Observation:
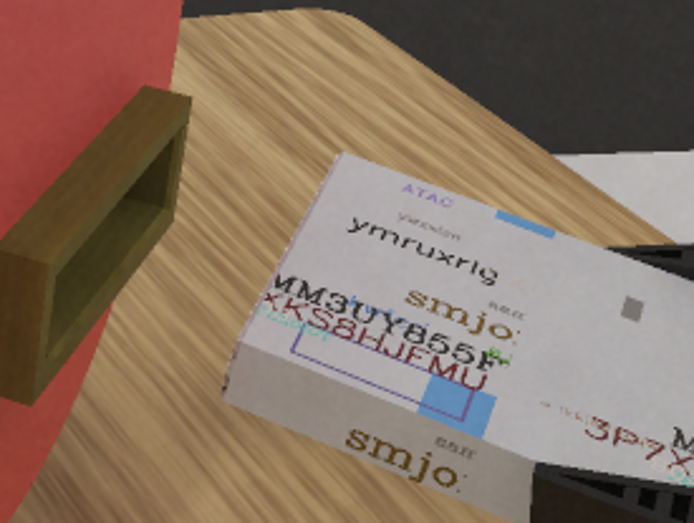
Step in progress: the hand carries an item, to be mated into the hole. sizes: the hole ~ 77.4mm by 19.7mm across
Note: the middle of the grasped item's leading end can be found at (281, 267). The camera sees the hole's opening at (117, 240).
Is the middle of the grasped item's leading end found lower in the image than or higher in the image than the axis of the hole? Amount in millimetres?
higher, 3.8 mm
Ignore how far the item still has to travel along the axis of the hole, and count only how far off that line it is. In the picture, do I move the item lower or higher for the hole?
Move it lower in the picture.
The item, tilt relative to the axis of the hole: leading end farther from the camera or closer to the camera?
closer
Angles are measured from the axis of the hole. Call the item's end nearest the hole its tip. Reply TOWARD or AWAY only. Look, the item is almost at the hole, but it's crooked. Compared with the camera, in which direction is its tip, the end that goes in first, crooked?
TOWARD
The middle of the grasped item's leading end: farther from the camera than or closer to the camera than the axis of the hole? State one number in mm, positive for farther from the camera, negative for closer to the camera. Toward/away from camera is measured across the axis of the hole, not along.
-1.6
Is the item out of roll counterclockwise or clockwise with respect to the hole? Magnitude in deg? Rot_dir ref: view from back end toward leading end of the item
counterclockwise, 7 degrees
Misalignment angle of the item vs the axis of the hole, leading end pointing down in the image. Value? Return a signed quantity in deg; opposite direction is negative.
-6
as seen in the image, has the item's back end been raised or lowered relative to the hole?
it's been lowered.
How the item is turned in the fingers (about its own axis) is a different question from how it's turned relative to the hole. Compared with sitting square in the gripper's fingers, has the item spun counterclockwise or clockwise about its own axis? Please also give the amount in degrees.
counterclockwise, 2 degrees
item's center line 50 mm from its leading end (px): (523, 362)
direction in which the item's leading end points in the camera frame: [-0.89, -0.36, 0.28]
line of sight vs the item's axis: 85 degrees
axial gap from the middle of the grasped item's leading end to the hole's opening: 34.6 mm
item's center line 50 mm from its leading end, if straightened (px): (531, 336)
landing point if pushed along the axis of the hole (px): (121, 223)
